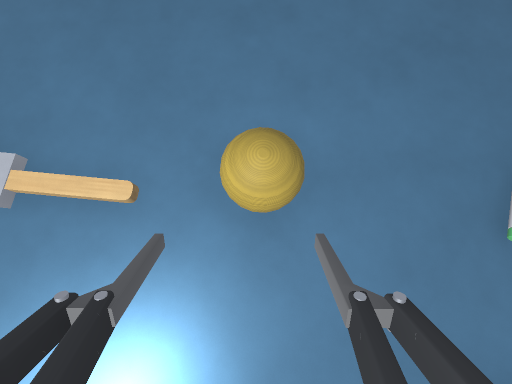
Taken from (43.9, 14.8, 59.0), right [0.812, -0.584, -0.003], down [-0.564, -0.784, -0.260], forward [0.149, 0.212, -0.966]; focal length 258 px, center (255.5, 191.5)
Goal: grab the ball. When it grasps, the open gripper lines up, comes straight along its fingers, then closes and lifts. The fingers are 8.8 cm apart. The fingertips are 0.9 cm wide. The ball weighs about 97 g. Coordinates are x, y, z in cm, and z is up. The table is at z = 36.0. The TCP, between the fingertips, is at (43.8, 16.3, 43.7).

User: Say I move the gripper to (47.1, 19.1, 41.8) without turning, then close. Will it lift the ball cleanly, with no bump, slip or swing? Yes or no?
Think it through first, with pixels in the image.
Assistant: Open fingertips: (194, 180) and (320, 180)
Their height above the table: 5.8 cm
Way in: clear.
The fingers overlap it by 0.4 cm from their tips.
They meet a corner or a slope.
That's too steep for friction to hold.
Answer: No
